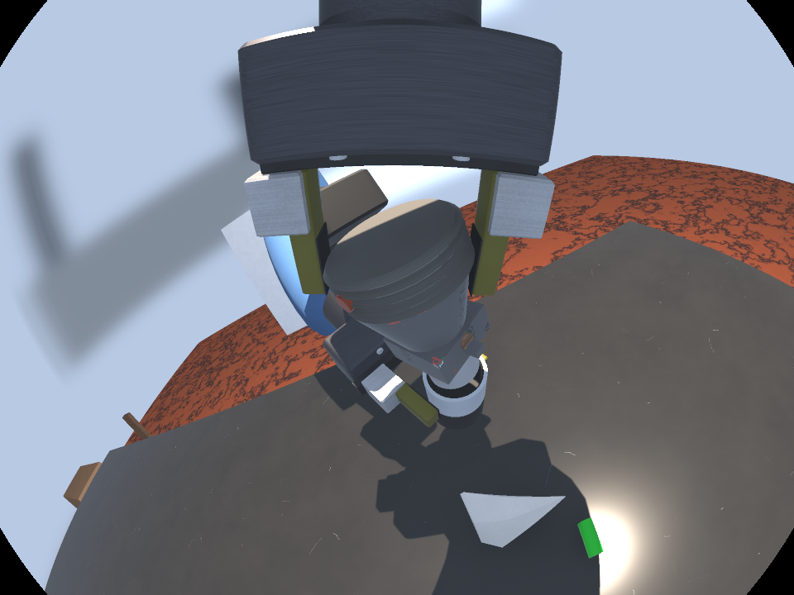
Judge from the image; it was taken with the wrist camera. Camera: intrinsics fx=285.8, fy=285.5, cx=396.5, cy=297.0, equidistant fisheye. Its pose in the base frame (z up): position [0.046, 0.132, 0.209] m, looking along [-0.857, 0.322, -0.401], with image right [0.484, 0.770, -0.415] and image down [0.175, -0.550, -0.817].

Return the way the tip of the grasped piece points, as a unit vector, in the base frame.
[-0.17, 0.11, -0.98]

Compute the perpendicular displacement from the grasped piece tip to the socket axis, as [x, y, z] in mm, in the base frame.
[-0.2, 0.2, 0.1]

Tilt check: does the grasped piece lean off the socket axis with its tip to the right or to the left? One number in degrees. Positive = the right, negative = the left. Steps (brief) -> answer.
Tip at (454, 367)
50 mm back along its center line: (424, 307)
If it were straight, that would be at (449, 309)
The difference has a component of 24.9 px to the left
At about 2.26 px/mm, that's 24.9 / 2.26 = 11.0 mm
Its back end leans asin(11.0 / 50) = 13° that way, so its tip points to the right
Final answer: 13

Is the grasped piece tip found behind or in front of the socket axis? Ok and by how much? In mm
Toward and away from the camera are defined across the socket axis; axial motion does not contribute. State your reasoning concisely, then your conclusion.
Tip at (454, 367), socket at (454, 372)
Gap along the axis ≈ 5.8 mm
Pushed straight in, it lands at (454, 372)
Its miss has a component of 0.4 px toward the viewer
Scale that way ≈ 1.47 px/mm
Offset = 0.4 / 1.47 = 0.3 mm
Final answer: 0.3 mm in front

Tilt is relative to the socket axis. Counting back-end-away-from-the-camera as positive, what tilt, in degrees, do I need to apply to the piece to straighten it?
-5 degrees
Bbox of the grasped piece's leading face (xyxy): [431, 347, 478, 389]
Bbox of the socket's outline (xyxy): [427, 349, 482, 396]
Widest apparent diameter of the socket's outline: 54 px
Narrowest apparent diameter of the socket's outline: 47 px
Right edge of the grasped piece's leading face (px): (478, 361)
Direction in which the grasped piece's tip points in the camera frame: [0.41, 0.71, 0.58]
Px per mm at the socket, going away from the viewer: 1.5
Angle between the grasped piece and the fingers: 24°
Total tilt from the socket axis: 14°
